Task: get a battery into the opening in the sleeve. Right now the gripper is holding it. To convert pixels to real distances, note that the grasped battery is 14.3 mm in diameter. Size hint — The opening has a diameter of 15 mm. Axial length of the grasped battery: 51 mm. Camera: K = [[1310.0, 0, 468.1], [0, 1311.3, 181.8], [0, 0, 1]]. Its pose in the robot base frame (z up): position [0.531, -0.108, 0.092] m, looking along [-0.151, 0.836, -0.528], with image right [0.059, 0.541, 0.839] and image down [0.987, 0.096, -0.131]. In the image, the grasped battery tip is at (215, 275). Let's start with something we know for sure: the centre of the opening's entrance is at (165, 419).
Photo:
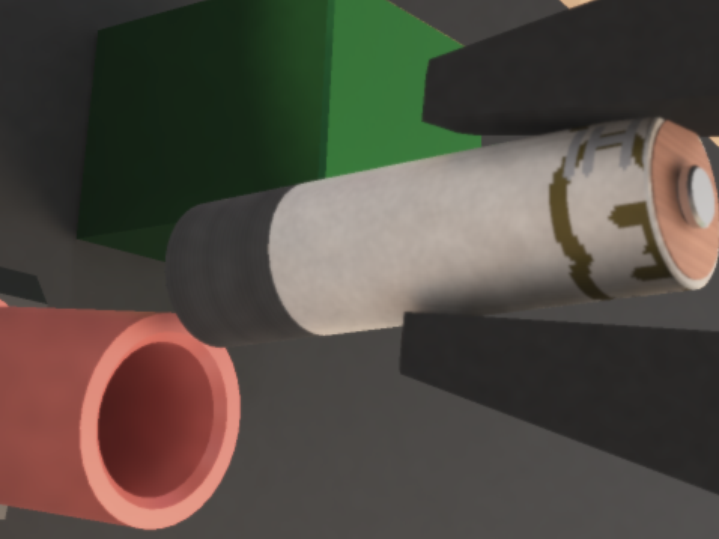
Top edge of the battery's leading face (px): (214, 204)
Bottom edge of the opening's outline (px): (158, 498)
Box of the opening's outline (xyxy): [105, 342, 220, 498]
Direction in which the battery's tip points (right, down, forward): [-0.84, 0.16, 0.52]
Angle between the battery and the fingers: 9.5°
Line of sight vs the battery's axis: 47.4°
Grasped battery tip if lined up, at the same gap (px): (188, 422)
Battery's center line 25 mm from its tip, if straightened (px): (421, 278)
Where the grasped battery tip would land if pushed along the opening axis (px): (192, 275)
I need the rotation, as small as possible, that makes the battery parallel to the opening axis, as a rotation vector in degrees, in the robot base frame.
[1, 8, 0]
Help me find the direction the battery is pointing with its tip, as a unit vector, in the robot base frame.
[0.03, -0.01, -1.00]
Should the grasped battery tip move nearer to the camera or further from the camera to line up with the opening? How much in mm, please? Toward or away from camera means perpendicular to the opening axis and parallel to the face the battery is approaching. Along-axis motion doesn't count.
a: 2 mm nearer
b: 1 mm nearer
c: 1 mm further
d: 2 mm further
a
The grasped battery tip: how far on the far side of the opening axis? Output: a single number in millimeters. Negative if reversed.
2
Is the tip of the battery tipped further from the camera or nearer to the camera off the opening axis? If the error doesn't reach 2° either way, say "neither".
neither
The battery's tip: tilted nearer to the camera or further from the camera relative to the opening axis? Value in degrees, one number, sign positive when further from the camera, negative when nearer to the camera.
-1.0
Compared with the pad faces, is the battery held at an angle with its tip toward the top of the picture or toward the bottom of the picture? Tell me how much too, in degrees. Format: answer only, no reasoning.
9.4° down
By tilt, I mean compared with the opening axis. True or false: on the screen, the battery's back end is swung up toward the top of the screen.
True
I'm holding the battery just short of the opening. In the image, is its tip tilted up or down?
Down
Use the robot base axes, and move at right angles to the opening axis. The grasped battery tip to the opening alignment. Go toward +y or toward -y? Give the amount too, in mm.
3 mm -y
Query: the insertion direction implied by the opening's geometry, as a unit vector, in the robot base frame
[-0.10, 0.02, -0.99]
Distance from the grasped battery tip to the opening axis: 14 mm
